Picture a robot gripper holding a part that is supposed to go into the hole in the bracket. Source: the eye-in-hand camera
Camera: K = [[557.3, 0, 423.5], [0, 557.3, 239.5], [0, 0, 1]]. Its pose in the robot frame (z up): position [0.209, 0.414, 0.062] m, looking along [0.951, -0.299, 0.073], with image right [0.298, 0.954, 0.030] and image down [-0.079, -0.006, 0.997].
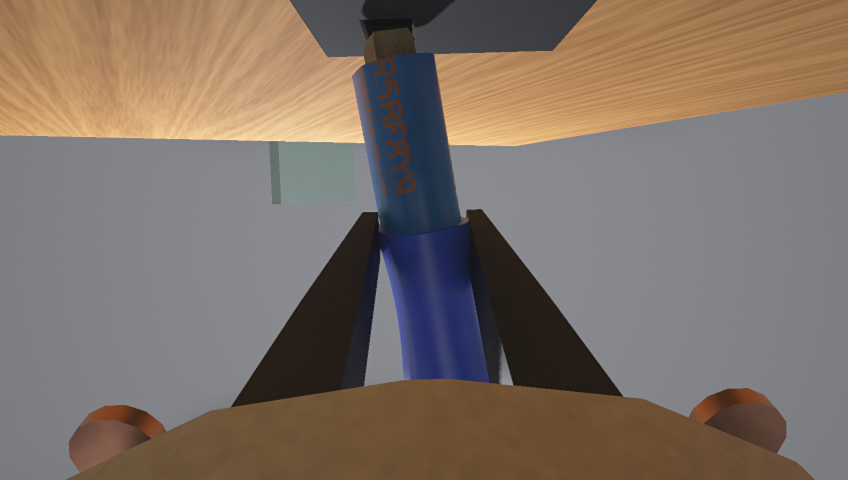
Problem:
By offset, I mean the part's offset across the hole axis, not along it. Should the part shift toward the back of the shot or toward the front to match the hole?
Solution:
Toward the back
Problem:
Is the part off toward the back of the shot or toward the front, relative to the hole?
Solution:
Toward the front
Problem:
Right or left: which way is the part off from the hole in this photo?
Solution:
It's off to the left.
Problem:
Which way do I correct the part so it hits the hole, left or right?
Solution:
right
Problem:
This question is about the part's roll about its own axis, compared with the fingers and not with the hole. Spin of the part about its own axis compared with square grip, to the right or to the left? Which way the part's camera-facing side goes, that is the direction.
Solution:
Right
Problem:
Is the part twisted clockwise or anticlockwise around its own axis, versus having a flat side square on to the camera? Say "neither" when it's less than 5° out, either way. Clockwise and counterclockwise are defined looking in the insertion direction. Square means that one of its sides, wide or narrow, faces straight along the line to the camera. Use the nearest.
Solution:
Clockwise
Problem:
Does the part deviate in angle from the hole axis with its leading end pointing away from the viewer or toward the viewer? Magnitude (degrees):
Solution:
6° toward
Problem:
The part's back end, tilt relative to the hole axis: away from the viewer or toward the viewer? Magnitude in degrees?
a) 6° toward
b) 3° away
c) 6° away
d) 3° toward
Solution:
c
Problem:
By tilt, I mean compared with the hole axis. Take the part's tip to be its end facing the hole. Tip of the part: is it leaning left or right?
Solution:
Left.
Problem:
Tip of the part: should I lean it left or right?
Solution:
Right.
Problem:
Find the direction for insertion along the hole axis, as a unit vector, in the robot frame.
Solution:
[0.00, 0.00, -1.00]
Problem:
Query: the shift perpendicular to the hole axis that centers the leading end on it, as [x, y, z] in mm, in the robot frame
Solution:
[1.7, 0.1, 0.0]
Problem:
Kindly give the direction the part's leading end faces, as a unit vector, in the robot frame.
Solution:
[-0.15, -0.10, -0.98]
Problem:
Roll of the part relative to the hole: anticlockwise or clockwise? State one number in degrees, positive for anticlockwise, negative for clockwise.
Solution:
-15
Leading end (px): [385, 35]
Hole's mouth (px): [389, 30]
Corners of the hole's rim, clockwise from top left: [362, 20], [411, 19], [412, 38], [368, 40]
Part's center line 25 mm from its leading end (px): [408, 167]
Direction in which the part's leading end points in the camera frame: [-0.17, -0.97, -0.18]
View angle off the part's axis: 80°
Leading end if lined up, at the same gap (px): [389, 37]
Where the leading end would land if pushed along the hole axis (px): [385, 27]
